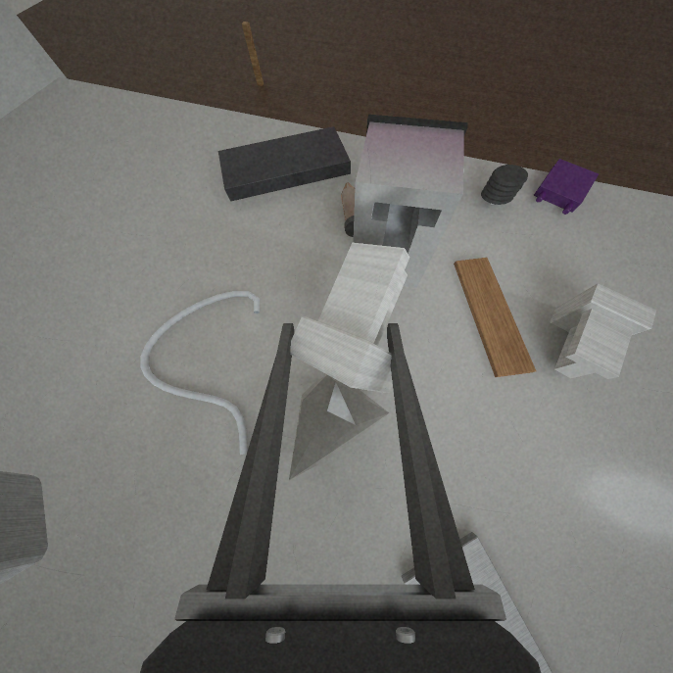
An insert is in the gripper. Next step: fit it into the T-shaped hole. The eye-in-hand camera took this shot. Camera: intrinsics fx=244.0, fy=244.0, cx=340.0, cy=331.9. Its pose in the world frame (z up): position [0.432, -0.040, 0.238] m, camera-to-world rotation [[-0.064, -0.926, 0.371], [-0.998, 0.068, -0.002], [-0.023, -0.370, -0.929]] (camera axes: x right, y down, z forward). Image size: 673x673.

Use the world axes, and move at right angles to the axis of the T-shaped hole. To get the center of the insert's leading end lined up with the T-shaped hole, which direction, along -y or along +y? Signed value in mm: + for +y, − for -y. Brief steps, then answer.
Move right ≈ 5.0 mm, along [-0.25, -0.96, 0.08]
Move to the far side ≈ -5.3 mm, along [-0.02, -0.08, -1.00]
y: 5.0 × -0.96 + -5.3 × -0.08 = -4.4 mm
=> -4.4

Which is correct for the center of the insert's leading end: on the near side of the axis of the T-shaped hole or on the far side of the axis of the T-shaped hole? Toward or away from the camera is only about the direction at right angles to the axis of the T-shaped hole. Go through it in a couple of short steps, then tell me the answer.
Tip at (387, 260), T-shaped hole at (400, 231)
Gap along the axis ≈ 17.8 mm
Pushed straight in, it lands at (391, 237)
Its miss has a component of 6.5 px to the far side
Scale that way ≈ 1.24 px/mm
Offset = 6.5 / 1.24 = 5.2 mm
=> Far side

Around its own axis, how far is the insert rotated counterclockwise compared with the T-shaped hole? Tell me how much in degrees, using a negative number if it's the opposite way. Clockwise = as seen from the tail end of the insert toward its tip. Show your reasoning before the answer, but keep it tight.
Across its tip, its midline runs from (364, 257) to (413, 264)
Matched to the T-shaped hole, that would run from (361, 251) to (414, 270)
So it's rolled about 28° counterclockwise
=> 28

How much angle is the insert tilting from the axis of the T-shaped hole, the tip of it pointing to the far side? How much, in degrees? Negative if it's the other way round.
-16

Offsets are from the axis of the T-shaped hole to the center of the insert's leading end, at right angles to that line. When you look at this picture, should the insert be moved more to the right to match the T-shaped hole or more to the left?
right

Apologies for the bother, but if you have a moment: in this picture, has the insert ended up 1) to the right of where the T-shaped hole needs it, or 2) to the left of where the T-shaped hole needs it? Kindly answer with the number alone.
2

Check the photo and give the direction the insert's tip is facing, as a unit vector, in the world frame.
[0.84, -0.46, 0.29]

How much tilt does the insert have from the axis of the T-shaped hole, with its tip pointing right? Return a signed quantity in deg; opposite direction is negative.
15

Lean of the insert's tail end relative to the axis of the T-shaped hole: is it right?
No

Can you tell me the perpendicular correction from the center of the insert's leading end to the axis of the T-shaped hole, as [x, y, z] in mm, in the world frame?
[-1.1, -4.4, 5.7]

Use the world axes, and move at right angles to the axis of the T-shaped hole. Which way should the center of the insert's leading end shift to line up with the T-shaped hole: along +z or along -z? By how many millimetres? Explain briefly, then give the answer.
Move right ≈ 5.0 mm, along [-0.25, -0.96, 0.08]
Move to the far side ≈ -5.3 mm, along [-0.02, -0.08, -1.00]
z: 5.0 × 0.08 + -5.3 × -1.0 = 5.7 mm
=> 5.7 mm +z

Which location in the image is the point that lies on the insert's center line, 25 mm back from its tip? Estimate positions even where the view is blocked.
(371, 298)

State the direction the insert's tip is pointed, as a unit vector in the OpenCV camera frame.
[0.39, -0.92, 0.04]

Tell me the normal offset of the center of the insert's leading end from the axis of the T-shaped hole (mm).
7.3
